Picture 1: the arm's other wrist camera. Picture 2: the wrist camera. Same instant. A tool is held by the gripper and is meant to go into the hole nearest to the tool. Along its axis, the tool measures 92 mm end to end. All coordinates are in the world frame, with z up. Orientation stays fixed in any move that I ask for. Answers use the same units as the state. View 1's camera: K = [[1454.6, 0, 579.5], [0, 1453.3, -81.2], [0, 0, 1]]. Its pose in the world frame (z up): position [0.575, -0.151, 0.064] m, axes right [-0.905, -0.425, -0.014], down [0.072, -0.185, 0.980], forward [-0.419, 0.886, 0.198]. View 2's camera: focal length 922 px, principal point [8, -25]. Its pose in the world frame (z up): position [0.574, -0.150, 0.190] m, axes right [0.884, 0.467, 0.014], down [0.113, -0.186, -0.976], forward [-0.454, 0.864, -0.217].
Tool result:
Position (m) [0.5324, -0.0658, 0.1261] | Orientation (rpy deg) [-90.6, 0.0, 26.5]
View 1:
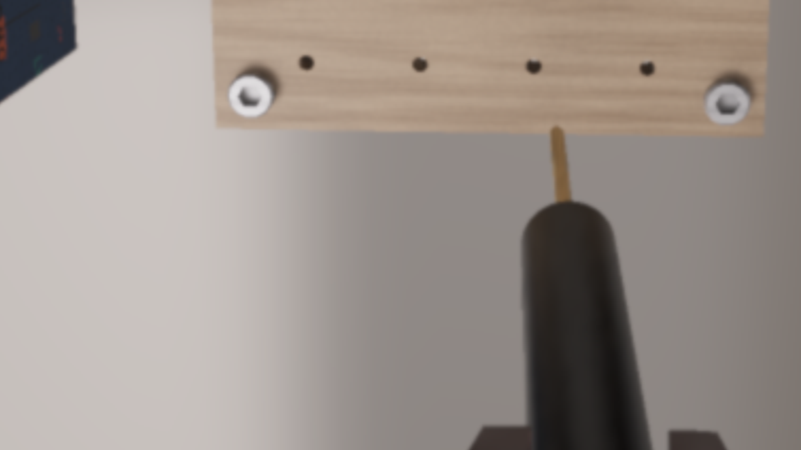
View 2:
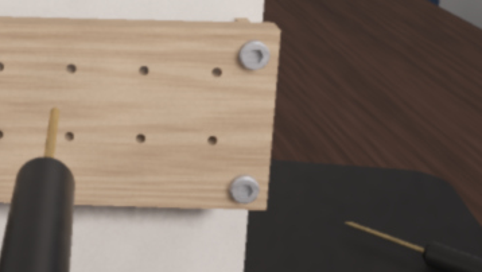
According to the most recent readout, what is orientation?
[-90.6, 0.0, 26.5]

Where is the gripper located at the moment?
[0.5324, -0.0658, 0.1261]

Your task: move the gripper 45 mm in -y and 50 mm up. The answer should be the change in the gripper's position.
[0.0000, -0.0450, 0.0500]
